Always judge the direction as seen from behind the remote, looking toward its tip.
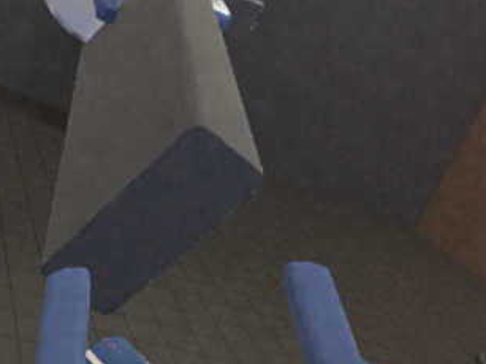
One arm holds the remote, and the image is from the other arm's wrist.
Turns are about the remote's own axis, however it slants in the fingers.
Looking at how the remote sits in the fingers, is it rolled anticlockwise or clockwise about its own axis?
anticlockwise
